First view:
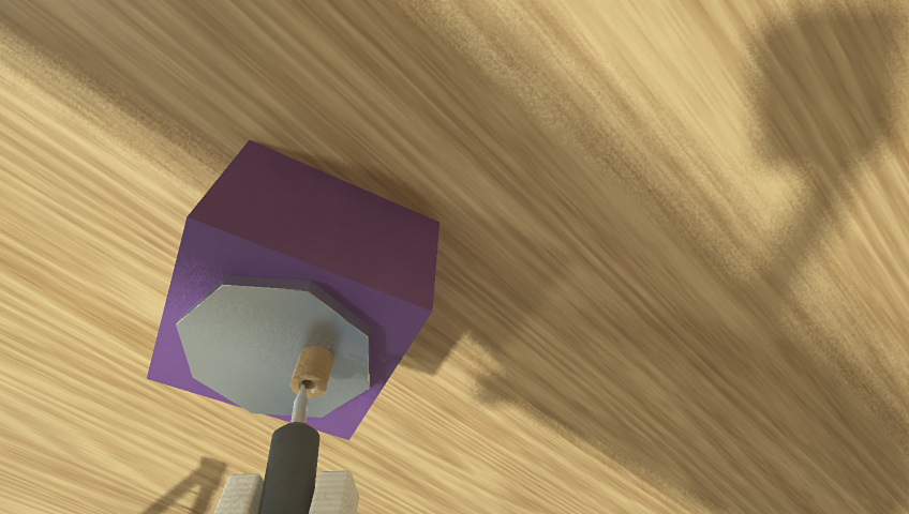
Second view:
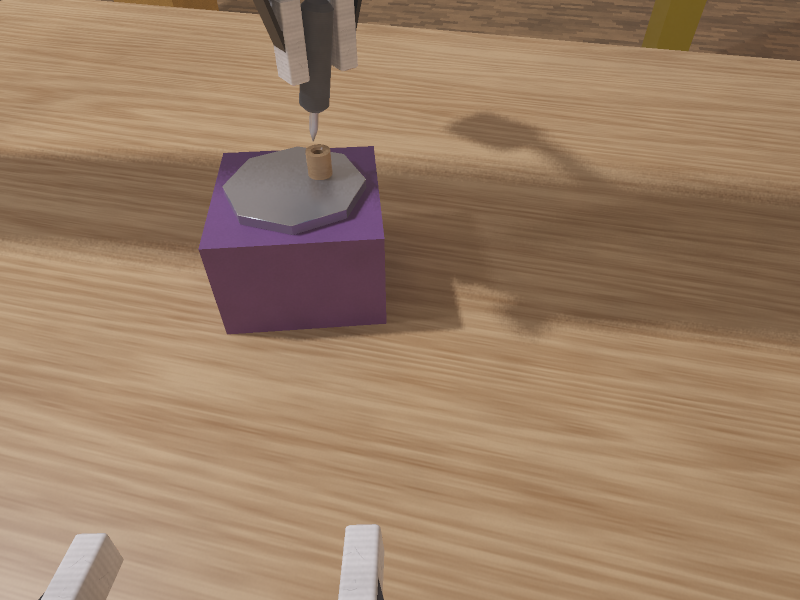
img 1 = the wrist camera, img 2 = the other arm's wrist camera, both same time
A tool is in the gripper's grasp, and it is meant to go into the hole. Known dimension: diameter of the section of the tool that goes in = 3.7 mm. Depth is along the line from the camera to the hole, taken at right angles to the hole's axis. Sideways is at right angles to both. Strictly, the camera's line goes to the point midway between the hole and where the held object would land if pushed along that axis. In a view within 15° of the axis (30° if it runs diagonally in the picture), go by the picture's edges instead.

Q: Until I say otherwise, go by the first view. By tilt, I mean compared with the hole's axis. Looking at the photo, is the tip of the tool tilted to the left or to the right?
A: To the left.
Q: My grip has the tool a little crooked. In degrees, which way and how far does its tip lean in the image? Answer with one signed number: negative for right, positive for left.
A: 8°
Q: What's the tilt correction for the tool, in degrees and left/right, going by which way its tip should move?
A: 8° right
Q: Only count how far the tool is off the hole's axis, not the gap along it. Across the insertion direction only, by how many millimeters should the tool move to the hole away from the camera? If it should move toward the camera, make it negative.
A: +3 mm
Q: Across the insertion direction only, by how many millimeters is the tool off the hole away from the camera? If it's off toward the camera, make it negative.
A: -3 mm
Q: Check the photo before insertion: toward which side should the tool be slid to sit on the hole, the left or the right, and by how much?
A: The right, 1 mm
